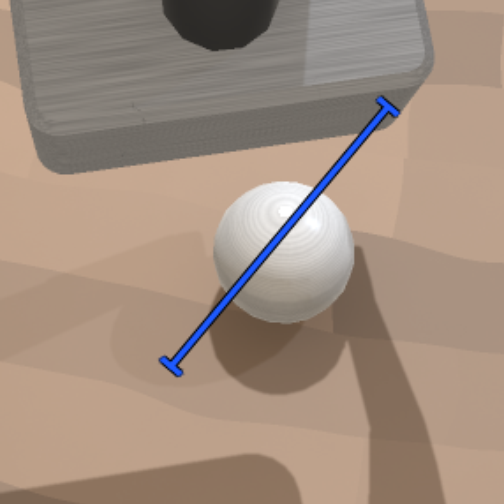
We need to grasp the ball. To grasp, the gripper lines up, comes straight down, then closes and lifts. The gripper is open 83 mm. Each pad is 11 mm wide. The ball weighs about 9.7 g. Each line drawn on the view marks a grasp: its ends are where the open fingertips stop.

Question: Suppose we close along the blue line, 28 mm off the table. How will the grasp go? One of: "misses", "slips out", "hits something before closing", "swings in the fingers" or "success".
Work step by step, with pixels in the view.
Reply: Open fingertips: (171, 366) and (388, 106)
Way in: clear.
The fingers overlap it by 3 mm from their tips.
They meet a corner or a slope.
That's too steep for friction to hold.
Answer: slips out
